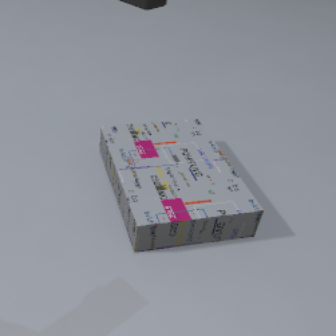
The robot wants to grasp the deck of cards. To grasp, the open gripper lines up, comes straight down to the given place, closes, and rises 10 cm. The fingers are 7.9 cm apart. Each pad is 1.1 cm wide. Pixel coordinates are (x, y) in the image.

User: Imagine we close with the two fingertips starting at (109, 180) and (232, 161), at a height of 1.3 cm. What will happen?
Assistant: It's held firmly, and lifts cleanly.
